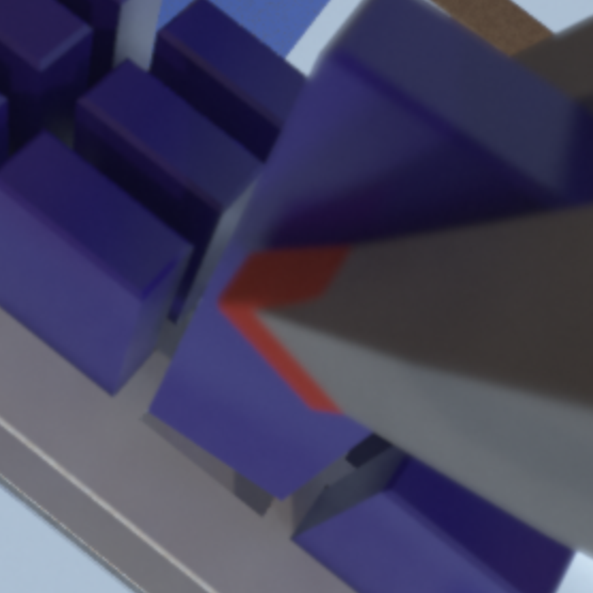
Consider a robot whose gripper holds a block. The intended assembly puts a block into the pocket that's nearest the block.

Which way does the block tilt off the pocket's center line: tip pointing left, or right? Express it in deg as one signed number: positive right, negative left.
-1
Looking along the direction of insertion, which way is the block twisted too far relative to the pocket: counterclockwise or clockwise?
counterclockwise
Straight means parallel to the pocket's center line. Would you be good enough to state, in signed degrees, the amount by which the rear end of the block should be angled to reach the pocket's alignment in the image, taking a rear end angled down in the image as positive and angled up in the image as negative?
+2°
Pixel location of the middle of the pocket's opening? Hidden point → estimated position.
[221, 441]
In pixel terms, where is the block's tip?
[230, 430]
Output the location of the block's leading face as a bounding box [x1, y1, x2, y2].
[153, 367, 305, 495]
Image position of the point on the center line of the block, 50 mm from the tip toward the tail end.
[332, 305]
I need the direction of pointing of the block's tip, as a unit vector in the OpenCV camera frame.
[-0.29, 0.42, 0.86]
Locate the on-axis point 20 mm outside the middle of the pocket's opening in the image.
[247, 410]
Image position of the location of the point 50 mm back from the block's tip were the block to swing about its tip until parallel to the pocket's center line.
[324, 318]
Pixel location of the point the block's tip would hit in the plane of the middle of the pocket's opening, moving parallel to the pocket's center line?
[220, 442]
